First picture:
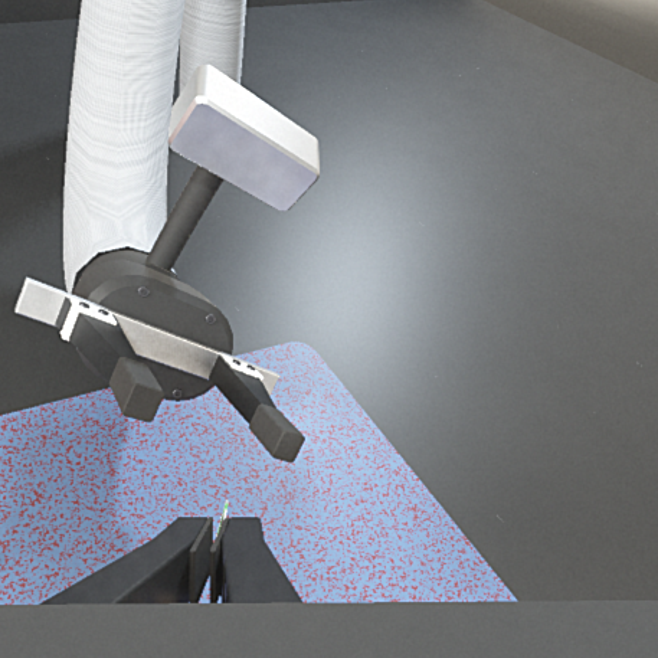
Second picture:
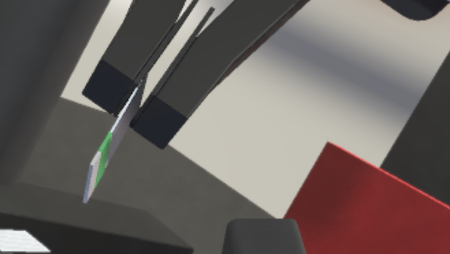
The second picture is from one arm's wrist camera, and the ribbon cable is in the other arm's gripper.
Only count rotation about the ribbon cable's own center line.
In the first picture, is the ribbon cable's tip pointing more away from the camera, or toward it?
Away

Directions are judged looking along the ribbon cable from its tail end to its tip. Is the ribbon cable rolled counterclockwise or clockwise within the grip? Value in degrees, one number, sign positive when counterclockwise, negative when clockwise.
-15

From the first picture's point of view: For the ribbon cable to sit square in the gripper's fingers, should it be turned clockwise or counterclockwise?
Counterclockwise
